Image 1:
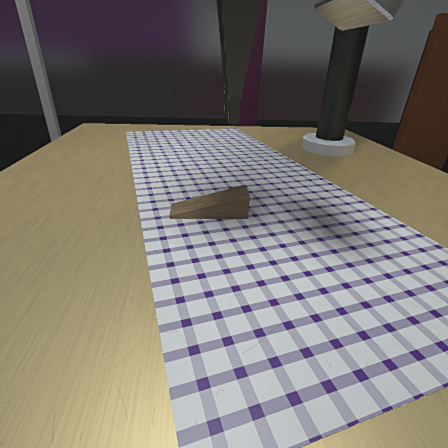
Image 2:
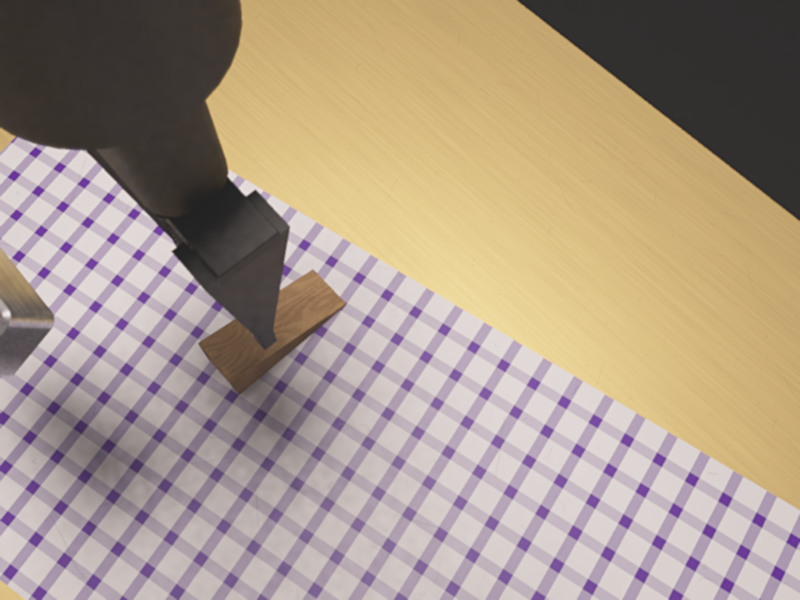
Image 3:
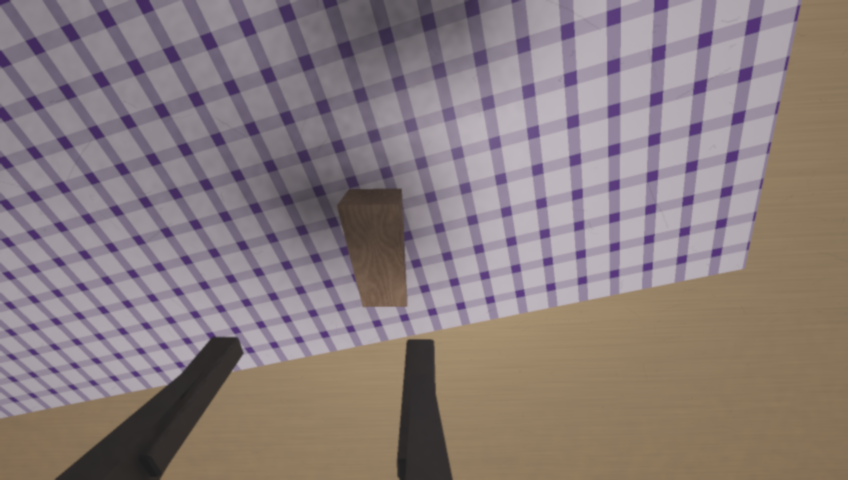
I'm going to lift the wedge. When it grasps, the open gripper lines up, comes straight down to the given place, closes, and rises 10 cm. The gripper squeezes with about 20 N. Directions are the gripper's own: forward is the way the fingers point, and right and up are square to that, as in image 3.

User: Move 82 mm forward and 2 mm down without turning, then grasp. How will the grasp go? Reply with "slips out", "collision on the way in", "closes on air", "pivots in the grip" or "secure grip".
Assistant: secure grip

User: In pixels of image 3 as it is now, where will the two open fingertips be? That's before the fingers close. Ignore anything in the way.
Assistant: (324, 231) and (415, 232)

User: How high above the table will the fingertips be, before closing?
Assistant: 7 mm
